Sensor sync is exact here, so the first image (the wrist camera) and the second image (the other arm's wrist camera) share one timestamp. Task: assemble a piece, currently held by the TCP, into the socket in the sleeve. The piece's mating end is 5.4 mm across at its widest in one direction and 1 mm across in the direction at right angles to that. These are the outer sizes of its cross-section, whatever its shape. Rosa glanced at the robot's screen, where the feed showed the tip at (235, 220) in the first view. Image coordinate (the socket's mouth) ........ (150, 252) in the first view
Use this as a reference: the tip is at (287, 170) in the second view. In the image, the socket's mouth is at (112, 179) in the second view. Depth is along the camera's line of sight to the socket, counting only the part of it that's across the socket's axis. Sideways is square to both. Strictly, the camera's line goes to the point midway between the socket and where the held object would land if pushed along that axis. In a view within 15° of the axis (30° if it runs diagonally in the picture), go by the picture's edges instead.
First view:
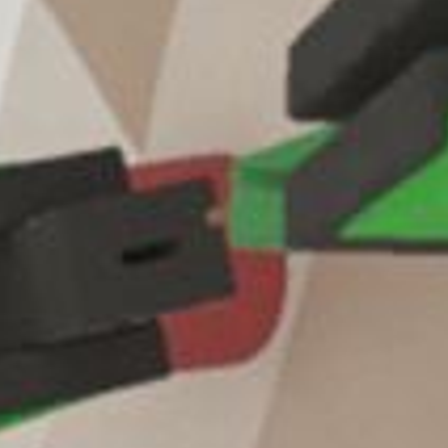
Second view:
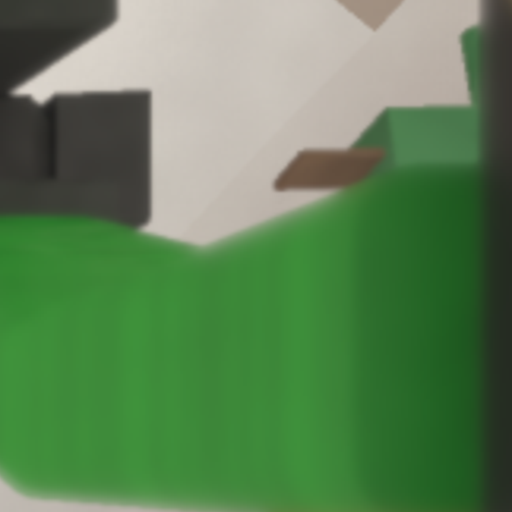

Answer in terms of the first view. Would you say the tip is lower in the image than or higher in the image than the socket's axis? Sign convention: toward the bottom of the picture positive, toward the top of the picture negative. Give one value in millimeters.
0

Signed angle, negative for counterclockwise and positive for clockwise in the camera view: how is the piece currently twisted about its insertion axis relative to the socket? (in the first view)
16°

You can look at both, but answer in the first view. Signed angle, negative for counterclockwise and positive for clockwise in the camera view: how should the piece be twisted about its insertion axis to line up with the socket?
-16°

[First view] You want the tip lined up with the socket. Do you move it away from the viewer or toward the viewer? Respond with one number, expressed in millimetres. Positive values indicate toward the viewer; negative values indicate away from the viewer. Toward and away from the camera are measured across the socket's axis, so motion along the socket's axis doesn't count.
0

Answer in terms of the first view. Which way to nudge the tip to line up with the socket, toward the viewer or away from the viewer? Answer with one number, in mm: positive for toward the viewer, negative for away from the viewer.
0

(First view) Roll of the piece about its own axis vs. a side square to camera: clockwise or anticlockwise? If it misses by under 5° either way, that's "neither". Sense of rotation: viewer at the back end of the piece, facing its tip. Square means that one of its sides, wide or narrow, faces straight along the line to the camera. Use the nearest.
Clockwise

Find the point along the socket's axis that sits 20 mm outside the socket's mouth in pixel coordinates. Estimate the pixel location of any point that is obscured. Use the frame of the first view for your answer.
(280, 207)

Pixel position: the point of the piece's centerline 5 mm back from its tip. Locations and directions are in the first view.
(268, 209)

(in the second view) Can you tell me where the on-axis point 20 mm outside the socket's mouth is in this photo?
(366, 171)

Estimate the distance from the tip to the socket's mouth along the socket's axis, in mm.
14

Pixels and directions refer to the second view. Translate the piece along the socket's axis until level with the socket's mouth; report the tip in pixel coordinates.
(113, 176)

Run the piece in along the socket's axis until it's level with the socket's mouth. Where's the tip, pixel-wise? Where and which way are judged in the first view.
(149, 249)
